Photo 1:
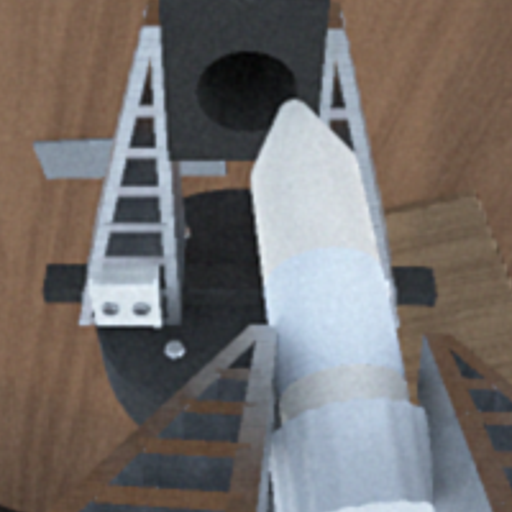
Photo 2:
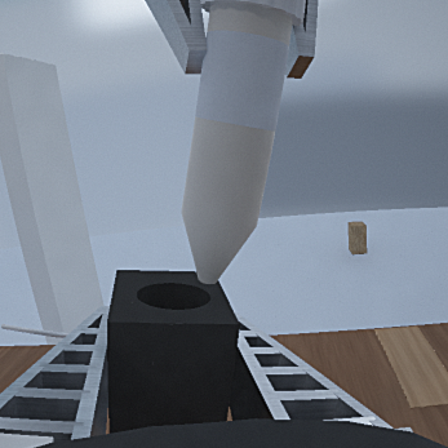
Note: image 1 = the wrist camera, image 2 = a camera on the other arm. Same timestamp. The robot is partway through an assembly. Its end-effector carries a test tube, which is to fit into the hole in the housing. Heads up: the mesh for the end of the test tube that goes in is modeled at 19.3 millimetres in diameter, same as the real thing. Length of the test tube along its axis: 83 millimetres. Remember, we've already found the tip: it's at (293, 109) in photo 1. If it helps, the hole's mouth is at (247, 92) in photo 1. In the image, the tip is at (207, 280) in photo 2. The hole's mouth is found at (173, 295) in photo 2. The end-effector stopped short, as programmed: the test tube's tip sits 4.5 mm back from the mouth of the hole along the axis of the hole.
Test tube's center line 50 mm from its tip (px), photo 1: (332, 330)
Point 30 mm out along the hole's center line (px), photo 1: (246, 198)
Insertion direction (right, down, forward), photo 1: [-0.02, -0.80, 0.61]
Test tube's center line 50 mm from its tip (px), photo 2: (240, 87)
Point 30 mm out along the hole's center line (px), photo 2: (178, 182)
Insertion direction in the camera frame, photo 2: [-0.02, 0.93, 0.37]
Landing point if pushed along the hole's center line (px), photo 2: (206, 296)
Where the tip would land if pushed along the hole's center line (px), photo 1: (292, 95)
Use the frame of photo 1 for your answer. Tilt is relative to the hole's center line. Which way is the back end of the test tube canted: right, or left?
It's canted right.
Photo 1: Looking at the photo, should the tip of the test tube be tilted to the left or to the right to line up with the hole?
To the right.
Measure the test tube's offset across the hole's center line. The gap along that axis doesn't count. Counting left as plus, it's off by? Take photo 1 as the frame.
-8.7 mm
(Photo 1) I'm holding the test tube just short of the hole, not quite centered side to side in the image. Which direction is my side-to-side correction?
Leftward.
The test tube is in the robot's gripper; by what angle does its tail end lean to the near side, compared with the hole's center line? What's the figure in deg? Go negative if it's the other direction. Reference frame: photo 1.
-5.4
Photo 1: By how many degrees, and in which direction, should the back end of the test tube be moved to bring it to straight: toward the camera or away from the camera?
5.4°, toward the camera
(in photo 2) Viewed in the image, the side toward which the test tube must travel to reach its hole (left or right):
Left
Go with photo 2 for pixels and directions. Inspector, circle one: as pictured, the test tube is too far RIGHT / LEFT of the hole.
Right
